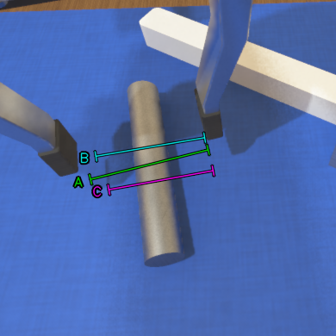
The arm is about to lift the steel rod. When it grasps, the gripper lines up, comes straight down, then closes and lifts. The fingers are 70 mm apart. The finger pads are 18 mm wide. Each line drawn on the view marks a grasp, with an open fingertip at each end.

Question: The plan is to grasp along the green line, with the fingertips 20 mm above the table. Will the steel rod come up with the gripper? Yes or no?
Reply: No
